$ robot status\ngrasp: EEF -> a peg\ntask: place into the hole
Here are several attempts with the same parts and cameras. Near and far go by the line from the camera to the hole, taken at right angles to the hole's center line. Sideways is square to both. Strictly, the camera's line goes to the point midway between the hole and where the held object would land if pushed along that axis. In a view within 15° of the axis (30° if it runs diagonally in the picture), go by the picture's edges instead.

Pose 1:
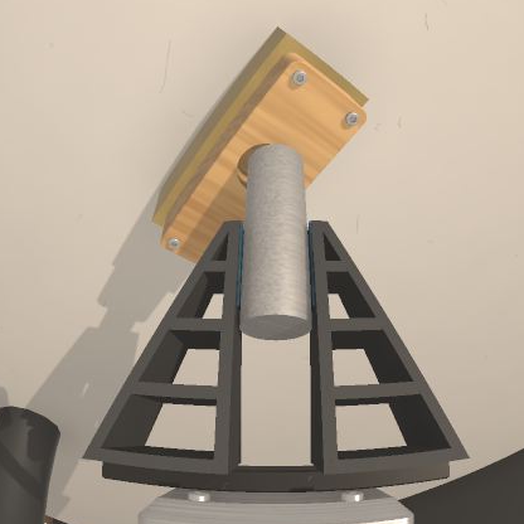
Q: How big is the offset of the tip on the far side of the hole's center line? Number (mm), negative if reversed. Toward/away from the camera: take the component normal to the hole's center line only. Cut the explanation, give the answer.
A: -3
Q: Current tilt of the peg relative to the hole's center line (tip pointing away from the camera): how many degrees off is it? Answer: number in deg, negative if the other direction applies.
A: -18.9
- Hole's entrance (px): (265, 169)
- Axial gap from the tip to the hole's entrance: 4 mm

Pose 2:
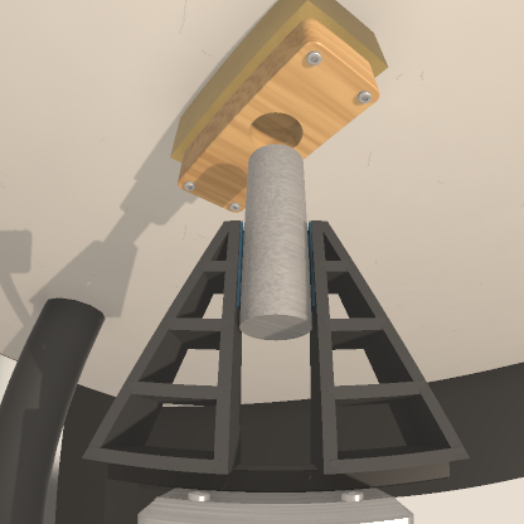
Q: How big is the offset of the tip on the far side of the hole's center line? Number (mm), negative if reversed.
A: 0
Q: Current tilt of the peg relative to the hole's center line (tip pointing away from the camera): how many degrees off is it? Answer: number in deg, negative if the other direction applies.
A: 0.0
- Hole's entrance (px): (275, 133)
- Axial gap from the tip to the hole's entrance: 18 mm

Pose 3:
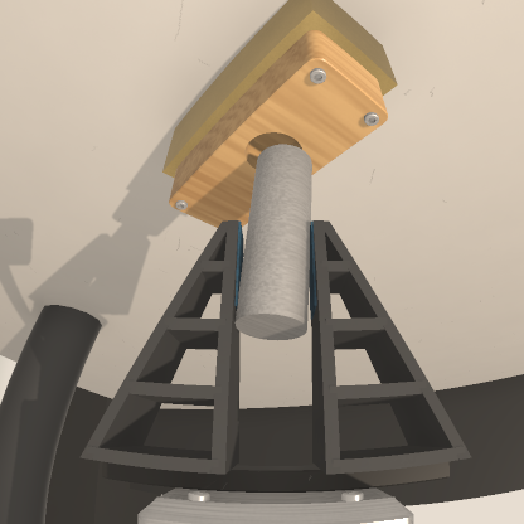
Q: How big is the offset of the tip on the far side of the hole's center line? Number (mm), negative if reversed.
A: 2
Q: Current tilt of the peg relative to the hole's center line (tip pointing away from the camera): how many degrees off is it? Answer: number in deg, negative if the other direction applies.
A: 0.1
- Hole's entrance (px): (274, 154)
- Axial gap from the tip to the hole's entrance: 3 mm

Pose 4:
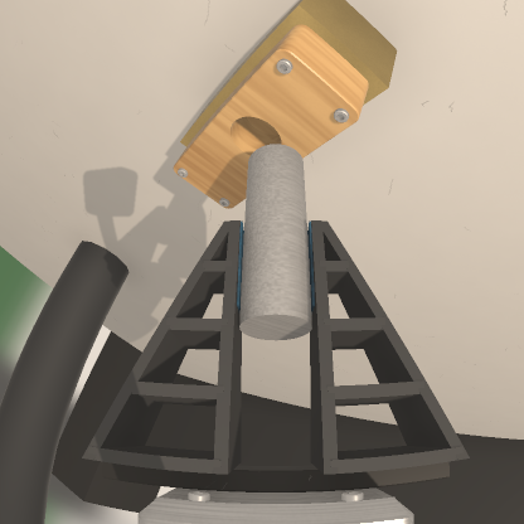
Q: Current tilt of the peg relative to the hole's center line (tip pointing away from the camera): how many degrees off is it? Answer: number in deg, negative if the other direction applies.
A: 7.5
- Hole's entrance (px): (255, 138)
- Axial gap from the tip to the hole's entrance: 11 mm

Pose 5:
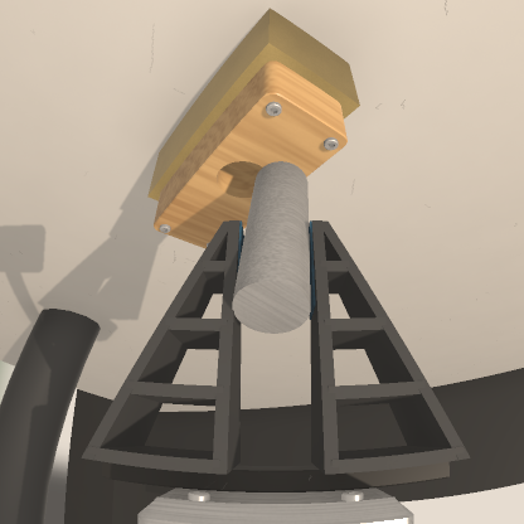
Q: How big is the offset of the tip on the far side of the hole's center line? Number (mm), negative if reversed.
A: -2
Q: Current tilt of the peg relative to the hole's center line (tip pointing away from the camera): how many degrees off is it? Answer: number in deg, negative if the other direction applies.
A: 18.3
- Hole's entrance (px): (243, 180)
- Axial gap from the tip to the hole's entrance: 3 mm

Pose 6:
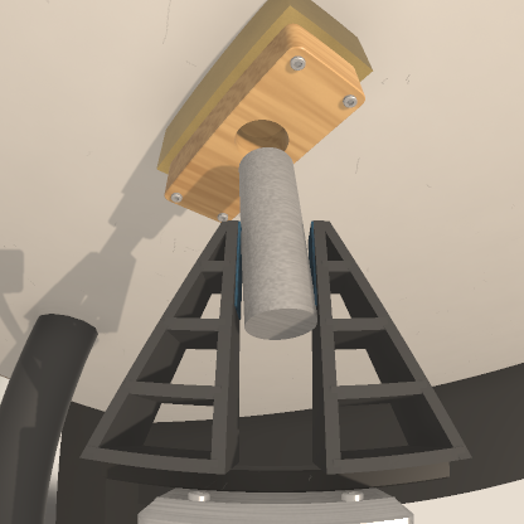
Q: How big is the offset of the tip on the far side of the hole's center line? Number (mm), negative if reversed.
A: 1
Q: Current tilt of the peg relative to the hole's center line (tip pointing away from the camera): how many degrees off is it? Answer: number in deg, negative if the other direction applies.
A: 1.9
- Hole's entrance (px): (261, 141)
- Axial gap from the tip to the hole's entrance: 14 mm

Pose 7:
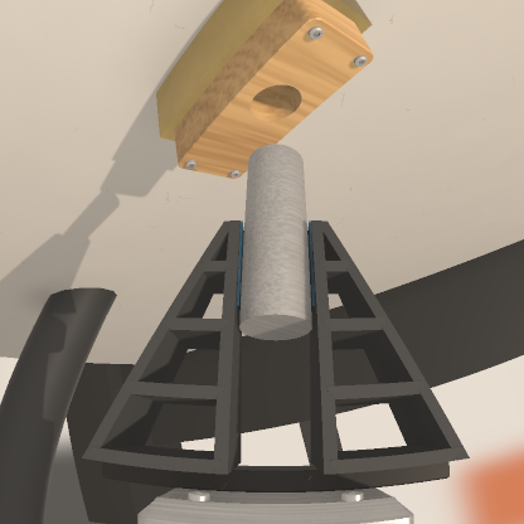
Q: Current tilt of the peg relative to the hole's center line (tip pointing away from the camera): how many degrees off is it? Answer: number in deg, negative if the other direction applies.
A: 13.9
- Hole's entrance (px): (276, 103)
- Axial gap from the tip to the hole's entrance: 29 mm

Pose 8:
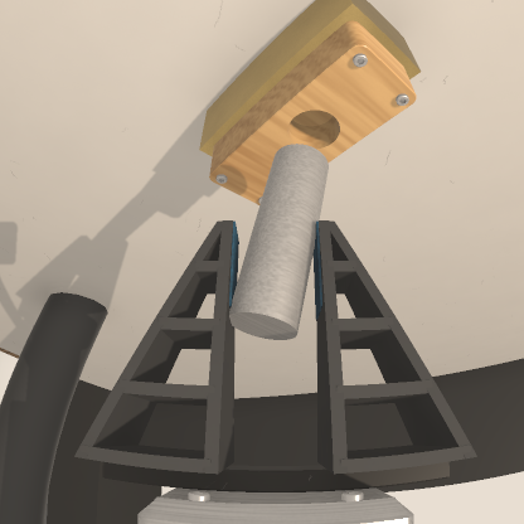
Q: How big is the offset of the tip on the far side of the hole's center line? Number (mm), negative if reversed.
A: -3
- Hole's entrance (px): (314, 130)
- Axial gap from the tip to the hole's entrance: 22 mm
